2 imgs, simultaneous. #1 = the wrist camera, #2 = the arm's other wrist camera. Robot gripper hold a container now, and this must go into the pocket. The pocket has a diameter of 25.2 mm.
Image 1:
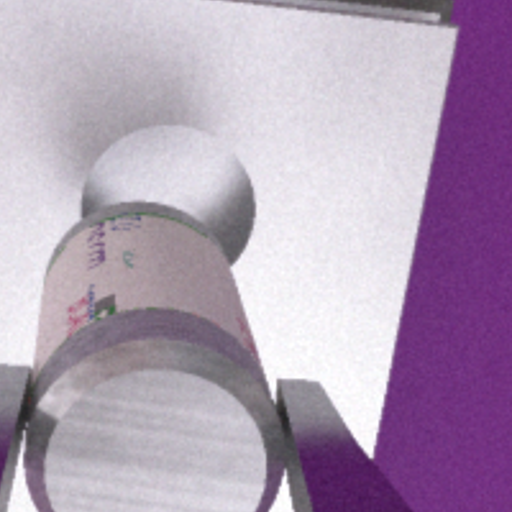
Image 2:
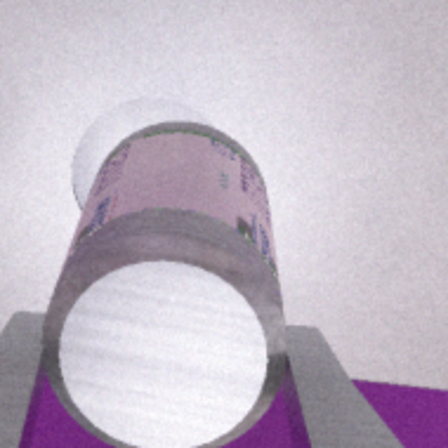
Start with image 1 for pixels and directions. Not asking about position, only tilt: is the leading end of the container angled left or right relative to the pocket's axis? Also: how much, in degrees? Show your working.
Leading end at (137,287)
30 mm back along its center line: (147,386)
If it were straight, that would be at (134,387)
The difference has a component of 13.4 px right
At about 9.73 px/mm, that's 13.4 / 9.73 = 1.4 mm
Its rear end leans asin(1.4 / 30) = 3° that way, so its leading end points left
Answer: Left, 3 degrees
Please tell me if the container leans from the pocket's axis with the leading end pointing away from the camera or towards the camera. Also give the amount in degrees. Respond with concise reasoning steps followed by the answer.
If it were straight, the container would be seen about 20° from end-on
It's seen about 20° from end-on
Its rear end leans 20 - 20 = 0°
Answer: 0 degrees
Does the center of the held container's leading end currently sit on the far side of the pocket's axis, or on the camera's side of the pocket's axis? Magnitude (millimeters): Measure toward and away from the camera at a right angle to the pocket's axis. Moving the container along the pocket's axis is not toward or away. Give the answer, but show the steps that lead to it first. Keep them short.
Image 1: leading end at (137,287), pocket at (168,210)
Image 2: leading end at (179,202), pocket at (151,176)
Let g be the gap along the axis, d the offset away from image 1's camera, and s the offset to the right in image 1
s ≈ -4.1 mm
In image 1 it looks 9.5 mm out along the axis: 0.28 g + 0.96 d + 0.04 s = 9.5
In image 2 it looks 3.4 mm out along the axis: 0.28 g - 0.96 d + 0.04 s = 3.4
Solving: g = 23.6 mm, d = 3.2 mm
Answer: Far side, 3.2 mm
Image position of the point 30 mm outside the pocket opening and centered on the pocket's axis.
(170,281)
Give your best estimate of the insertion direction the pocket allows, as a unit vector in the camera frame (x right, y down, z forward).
[0.03, -0.31, 0.95]
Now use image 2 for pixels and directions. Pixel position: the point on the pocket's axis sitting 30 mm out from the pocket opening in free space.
(148,241)
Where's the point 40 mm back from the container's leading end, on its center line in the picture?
(166,323)
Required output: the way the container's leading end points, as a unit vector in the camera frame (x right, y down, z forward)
[0.08, -0.30, 0.95]
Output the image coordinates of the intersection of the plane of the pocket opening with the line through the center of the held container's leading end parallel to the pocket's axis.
(177,156)
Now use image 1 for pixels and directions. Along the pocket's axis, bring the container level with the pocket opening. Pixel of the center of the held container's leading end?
(139,231)
